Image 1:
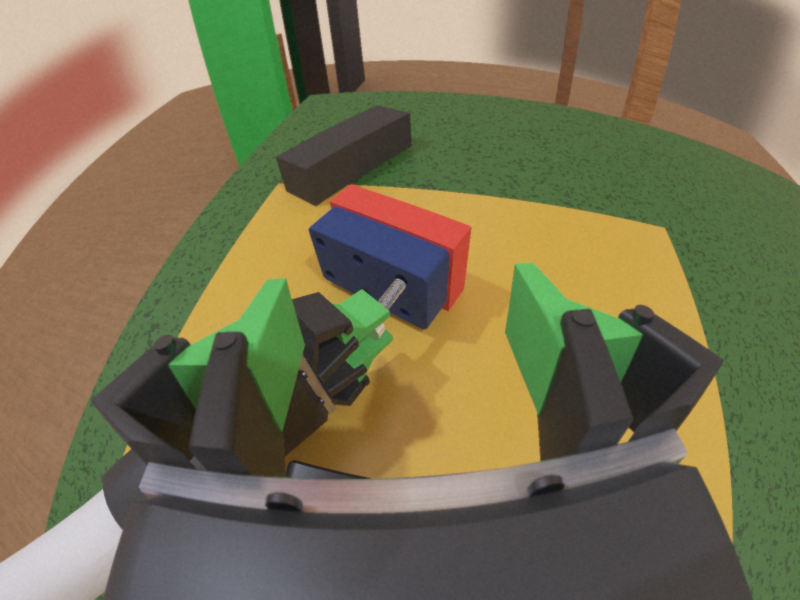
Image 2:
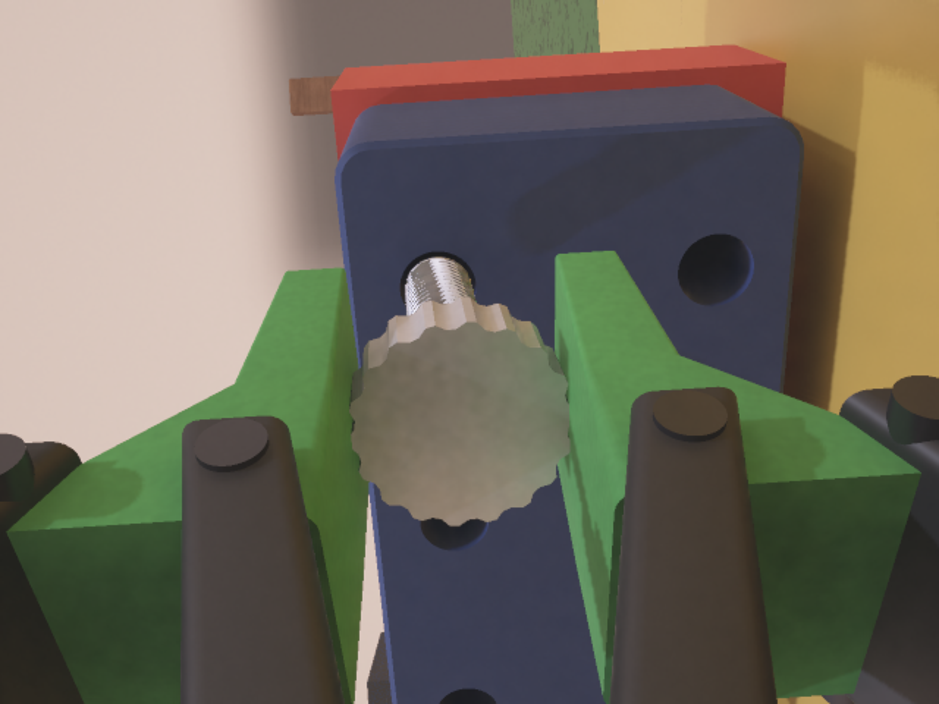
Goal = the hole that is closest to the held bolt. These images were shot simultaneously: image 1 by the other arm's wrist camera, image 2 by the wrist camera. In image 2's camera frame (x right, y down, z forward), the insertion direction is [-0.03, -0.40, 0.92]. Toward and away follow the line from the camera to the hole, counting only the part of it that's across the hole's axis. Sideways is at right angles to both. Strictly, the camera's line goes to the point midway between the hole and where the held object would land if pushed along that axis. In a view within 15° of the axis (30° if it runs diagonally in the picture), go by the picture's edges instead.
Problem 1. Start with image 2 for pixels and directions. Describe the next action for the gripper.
Swing the held bolt's back end 3 deg to the left, pivoting on its tip. Shift the held bolt 1 mm further from the camera. Then push it straight in.
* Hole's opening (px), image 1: (401, 280)
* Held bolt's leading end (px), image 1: (400, 283)
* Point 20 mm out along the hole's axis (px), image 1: (382, 302)
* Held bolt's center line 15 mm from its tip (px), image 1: (386, 301)
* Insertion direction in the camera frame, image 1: [0.55, -0.68, 0.49]
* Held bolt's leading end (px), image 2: (438, 287)
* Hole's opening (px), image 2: (438, 287)
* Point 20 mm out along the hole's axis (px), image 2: (439, 354)
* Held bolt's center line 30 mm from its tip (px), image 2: (457, 396)
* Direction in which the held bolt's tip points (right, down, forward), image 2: [-0.08, -0.38, 0.92]
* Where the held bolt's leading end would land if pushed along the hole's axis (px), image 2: (437, 280)
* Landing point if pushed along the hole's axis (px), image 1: (402, 280)
